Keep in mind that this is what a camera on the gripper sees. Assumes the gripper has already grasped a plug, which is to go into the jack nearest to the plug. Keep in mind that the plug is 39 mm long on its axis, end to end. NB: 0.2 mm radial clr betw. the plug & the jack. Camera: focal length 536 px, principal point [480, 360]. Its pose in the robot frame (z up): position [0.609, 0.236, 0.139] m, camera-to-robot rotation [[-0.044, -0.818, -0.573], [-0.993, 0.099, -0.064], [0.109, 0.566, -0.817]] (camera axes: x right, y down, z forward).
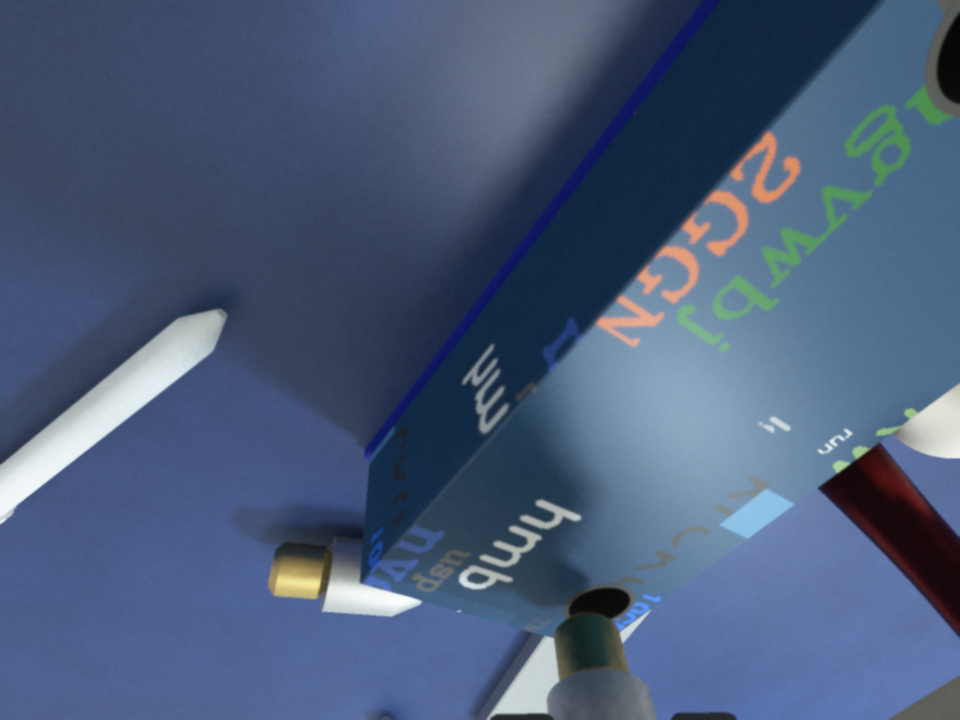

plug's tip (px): [584, 626]
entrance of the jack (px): [599, 605]
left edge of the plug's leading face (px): [562, 630]
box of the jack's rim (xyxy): [568, 587, 630, 623]
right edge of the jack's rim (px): [630, 597]
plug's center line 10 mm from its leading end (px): [594, 676]
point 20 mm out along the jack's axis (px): [632, 711]
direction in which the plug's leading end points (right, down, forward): [0.00, -0.48, 0.88]
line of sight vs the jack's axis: 62°
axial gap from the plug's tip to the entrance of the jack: 4.9 mm
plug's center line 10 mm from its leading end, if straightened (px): [599, 679]
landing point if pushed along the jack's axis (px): [578, 603]

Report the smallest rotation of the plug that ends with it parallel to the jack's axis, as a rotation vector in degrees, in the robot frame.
[6, -6, 0]

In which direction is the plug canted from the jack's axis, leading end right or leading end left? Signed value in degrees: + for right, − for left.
5

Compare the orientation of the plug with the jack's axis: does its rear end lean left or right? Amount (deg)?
left, 5°

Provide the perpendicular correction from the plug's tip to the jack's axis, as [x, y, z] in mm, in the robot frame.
[-1.9, -4.6, 0.0]

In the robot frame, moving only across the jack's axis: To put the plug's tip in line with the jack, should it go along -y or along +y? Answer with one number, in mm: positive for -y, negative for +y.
4.6

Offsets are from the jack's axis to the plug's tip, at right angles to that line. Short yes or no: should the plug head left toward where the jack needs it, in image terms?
No

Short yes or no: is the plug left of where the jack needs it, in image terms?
Yes

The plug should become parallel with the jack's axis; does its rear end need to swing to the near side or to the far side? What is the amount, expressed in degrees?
far side, 8°

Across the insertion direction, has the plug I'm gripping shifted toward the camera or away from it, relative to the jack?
It has shifted toward the camera.

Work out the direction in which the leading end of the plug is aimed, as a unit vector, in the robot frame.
[-0.11, -0.11, -0.99]
